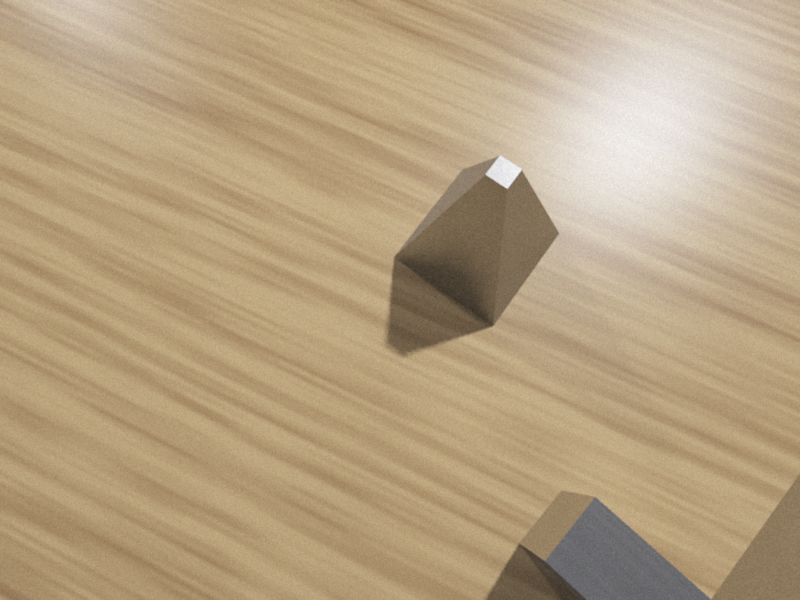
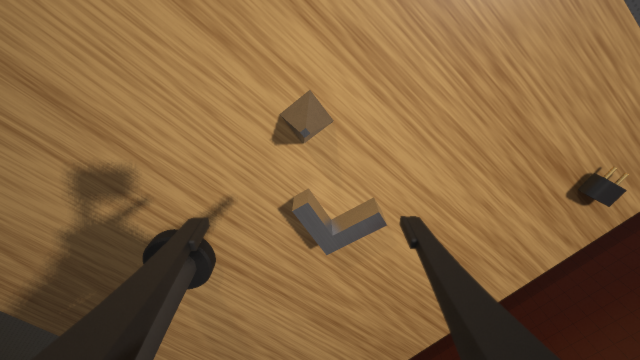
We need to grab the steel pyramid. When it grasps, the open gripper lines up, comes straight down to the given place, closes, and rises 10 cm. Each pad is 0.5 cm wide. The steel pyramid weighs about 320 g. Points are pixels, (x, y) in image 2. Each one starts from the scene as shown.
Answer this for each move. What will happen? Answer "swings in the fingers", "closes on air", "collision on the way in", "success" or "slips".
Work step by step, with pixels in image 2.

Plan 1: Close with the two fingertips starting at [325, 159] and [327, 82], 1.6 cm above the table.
Way in: clear.
The fingers overlap it by 0.9 cm from their tips.
They meet a corner or a slope.
That's too steep for friction to hold.
Answer: slips

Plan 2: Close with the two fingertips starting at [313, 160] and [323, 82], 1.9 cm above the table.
Way in: clear.
The fingers overlap it by 2.5 cm from their tips.
They meet a corner or a slope.
That's too steep for friction to hold.
Answer: slips
